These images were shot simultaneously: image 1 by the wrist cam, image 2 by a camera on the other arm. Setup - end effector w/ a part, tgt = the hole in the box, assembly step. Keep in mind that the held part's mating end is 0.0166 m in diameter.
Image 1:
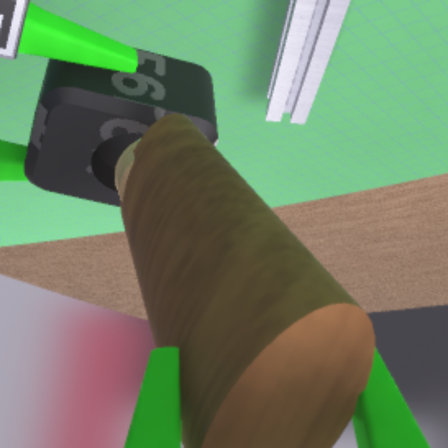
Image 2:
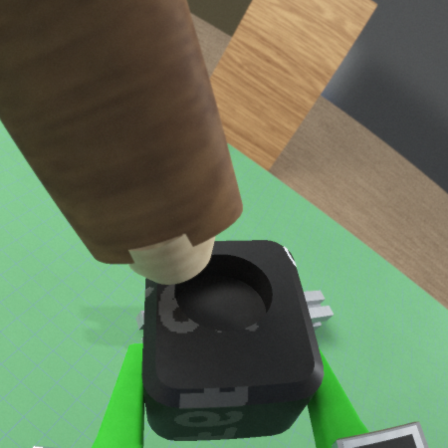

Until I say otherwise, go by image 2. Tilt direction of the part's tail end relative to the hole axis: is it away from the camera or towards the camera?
Away

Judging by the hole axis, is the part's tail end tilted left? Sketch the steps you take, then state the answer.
Tip at (178, 259)
30 mm back along its center line: (107, 110)
If it were straight, that would be at (182, 107)
The difference has a component of 77.9 px left
At about 7.0 px/mm, that's 77.9 / 7.0 = 11.1 mm
Its tail end leans asin(11.1 / 30) = 22° that way, so its tip points right
Answer: Yes

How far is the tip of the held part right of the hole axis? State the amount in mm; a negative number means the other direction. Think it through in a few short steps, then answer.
Tip at (178, 259), hole at (223, 289)
Gap along the axis ≈ 7.3 mm
Pushed straight in, it lands at (178, 285)
Its miss has a component of 46.0 px left
Scale that way ≈ 5.22 px/mm
Offset = 46.0 / 5.22 = 8.8 mm
Answer: -8.8

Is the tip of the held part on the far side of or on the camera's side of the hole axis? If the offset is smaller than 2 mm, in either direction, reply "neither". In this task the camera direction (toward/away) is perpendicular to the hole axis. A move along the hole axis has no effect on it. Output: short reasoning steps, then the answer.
Image 2: tip at (178, 259), hole at (223, 289)
Image 1: tip at (151, 163), hole at (134, 165)
Let g be the gap along the axis, d the offset away from image 2's camera, and s the offset to the right in image 2
s ≈ -8.8 mm
In image 2 it looks 4.1 mm out along the axis: 0.63 g + 0.78 d + 0.07 s = 4.1
In image 1 it looks 3.5 mm across the axis (right is positive): 0.93 d - 0.38 s = 3.5
Solving: g = 7.3 mm, d = 0.2 mm
Answer: neither
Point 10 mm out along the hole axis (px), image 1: (133, 199)
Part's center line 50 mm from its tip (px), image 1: (228, 319)
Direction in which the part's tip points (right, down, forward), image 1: [-0.23, -0.31, 0.92]
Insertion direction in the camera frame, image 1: [-0.01, -0.60, 0.80]
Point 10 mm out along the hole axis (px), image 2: (229, 254)
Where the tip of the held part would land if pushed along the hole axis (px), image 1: (152, 138)

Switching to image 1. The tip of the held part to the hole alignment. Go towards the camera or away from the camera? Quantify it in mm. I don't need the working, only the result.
Away, 8.0 mm

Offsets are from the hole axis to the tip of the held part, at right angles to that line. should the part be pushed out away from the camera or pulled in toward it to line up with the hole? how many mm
pushed out away from the camera, 8.0 mm
